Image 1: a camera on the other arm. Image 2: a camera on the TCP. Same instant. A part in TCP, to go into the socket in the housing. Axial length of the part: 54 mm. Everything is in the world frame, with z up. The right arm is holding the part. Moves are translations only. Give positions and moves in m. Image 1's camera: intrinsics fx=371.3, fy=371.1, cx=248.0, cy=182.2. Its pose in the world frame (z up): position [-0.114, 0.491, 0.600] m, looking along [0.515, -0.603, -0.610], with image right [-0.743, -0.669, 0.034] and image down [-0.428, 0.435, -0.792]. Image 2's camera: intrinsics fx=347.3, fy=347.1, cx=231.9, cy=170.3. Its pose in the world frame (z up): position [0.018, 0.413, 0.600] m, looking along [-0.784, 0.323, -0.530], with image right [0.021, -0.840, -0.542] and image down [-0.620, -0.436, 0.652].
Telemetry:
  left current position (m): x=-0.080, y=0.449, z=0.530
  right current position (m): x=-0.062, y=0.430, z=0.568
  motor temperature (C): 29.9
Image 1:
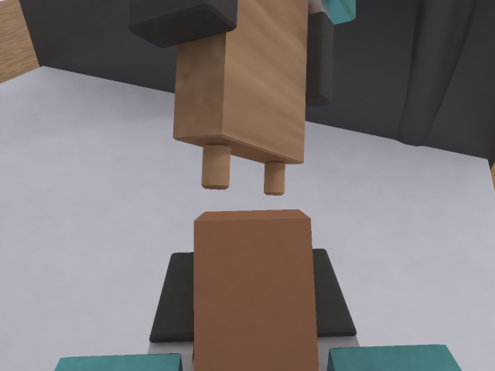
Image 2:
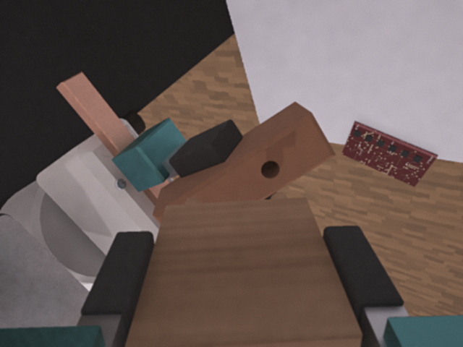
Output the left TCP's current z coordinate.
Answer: 0.530

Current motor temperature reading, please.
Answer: 29.9 C
